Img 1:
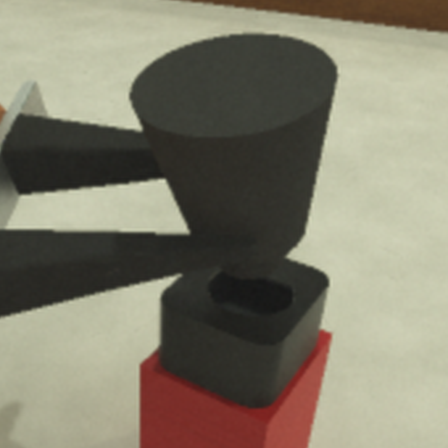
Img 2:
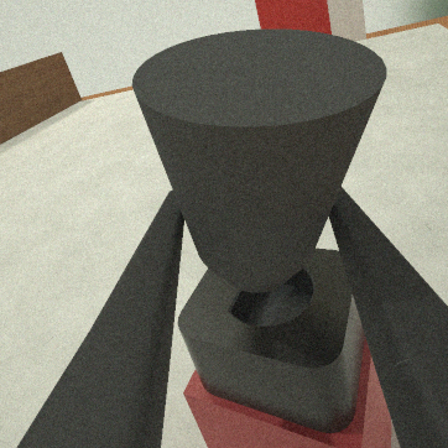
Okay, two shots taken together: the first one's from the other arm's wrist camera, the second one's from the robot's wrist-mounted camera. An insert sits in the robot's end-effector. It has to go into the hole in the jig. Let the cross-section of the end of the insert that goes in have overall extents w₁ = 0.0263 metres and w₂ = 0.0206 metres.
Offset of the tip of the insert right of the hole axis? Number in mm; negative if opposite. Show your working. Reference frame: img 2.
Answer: Tip at (254, 261), hole at (267, 287)
Gap along the axis ≈ 12.1 mm
Pushed straight in, it lands at (262, 291)
Its miss has a component of 5.4 px left
Scale that way ≈ 3.12 px/mm
Offset = 5.4 / 3.12 = 1.7 mm
=> -1.7

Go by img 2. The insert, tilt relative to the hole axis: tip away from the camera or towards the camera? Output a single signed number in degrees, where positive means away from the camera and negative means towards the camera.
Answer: 11

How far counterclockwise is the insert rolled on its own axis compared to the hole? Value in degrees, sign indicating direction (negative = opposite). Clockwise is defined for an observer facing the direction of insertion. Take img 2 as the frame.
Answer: -1
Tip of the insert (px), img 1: (250, 255)
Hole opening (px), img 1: (250, 288)
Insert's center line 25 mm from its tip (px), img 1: (243, 194)
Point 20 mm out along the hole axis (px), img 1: (257, 237)
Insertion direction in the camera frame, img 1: [-0.02, 0.81, 0.58]
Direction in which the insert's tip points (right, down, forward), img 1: [0.19, 0.68, 0.70]
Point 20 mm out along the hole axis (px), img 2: (253, 237)
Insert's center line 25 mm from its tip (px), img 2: (254, 199)
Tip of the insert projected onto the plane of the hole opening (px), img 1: (247, 285)
